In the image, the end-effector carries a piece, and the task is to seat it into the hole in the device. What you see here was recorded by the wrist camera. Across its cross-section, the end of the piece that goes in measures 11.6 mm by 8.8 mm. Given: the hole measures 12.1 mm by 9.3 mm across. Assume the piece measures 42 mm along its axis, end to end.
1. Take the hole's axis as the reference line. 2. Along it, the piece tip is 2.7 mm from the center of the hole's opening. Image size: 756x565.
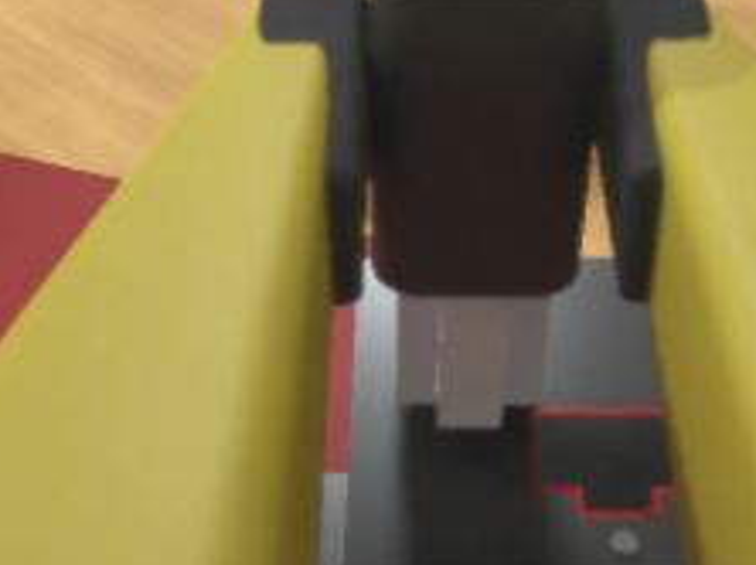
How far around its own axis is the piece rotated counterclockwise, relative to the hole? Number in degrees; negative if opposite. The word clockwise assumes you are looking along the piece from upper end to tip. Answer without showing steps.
0
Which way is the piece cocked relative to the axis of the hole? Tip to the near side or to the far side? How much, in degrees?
0°
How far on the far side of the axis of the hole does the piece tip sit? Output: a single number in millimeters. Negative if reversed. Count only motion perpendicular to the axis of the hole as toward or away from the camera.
4.2
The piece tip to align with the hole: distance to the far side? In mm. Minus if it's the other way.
-4.2
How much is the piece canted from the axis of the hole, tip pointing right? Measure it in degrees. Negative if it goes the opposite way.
-1
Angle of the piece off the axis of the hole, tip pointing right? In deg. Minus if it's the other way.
-1
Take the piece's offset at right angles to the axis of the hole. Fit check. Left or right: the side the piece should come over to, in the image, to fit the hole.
Right
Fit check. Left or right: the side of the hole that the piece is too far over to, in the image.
Left
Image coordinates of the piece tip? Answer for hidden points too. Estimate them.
[467, 373]
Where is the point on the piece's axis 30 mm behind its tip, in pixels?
[481, 85]
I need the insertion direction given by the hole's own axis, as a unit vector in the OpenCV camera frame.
[0.01, 0.81, 0.58]
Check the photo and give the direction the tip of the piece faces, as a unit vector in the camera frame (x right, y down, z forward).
[-0.02, 0.81, 0.59]
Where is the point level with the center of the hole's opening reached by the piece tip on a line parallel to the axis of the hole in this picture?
[466, 395]
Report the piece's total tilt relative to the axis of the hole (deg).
1°
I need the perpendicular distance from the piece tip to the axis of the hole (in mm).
12.7 mm
